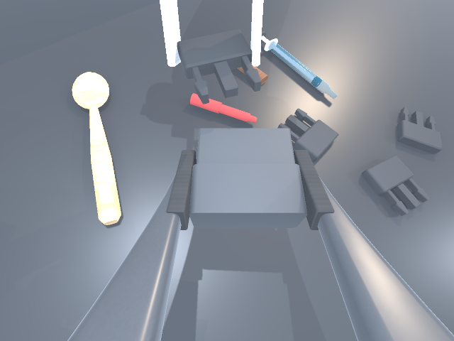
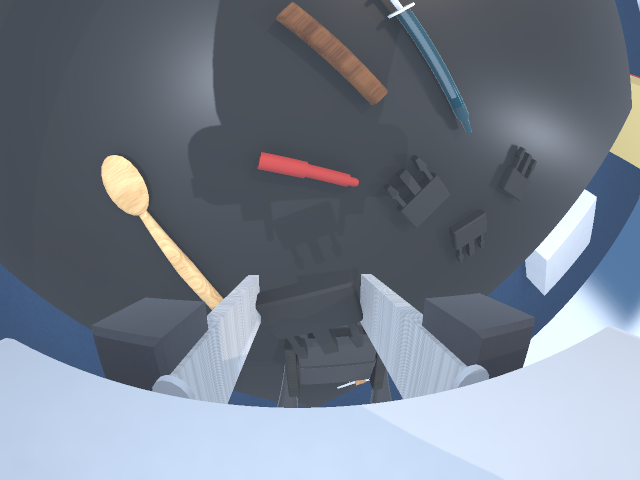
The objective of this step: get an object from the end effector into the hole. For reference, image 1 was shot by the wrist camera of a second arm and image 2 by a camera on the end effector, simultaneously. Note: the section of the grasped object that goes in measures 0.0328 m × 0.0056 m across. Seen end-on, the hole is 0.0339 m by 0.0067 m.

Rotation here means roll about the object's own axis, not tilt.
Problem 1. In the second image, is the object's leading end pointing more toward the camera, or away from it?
Away
